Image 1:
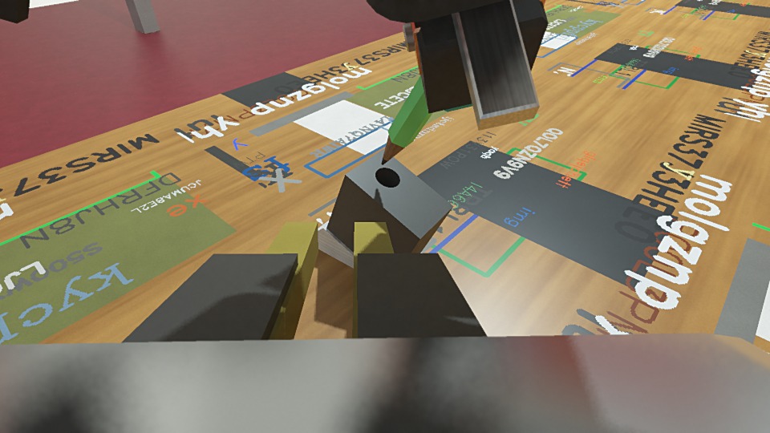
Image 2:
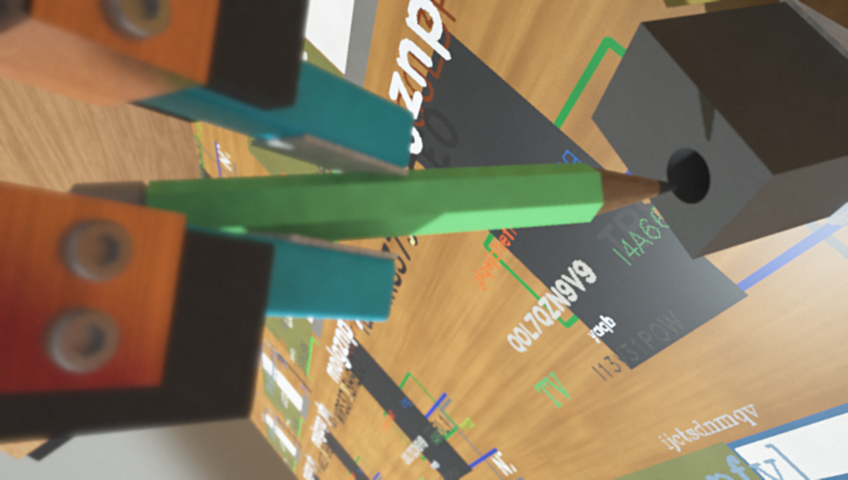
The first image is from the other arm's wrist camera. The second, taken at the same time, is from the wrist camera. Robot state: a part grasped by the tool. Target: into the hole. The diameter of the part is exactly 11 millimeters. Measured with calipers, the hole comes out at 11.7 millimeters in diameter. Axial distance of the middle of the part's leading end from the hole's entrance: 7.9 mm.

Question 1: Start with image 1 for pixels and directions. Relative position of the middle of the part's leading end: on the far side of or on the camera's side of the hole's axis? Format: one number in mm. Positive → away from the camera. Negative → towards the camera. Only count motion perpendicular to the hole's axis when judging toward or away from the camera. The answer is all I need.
-1.9

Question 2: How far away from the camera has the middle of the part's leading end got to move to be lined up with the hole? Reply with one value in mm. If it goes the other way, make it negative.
1.9
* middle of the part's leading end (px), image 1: (382, 163)
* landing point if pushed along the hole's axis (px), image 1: (377, 175)
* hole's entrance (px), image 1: (387, 177)
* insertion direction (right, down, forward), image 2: [0.92, -0.23, 0.32]
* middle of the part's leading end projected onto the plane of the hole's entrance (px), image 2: (706, 178)

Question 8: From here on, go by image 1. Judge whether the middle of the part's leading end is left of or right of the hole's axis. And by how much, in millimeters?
left, 4.6 mm

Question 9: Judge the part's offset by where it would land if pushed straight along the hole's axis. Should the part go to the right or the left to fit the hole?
It should go to the right.
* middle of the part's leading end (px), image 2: (675, 186)
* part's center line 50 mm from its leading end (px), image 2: (429, 201)

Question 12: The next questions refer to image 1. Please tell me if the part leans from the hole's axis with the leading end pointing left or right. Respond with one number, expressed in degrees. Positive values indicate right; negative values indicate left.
-6

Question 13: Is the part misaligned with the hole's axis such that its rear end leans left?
no

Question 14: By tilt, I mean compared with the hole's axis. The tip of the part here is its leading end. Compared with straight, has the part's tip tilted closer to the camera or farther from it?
Farther from the camera.

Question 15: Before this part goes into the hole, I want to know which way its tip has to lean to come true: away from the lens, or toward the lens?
Toward the lens
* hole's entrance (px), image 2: (687, 176)
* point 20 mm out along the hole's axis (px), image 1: (402, 146)
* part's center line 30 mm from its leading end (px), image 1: (410, 119)
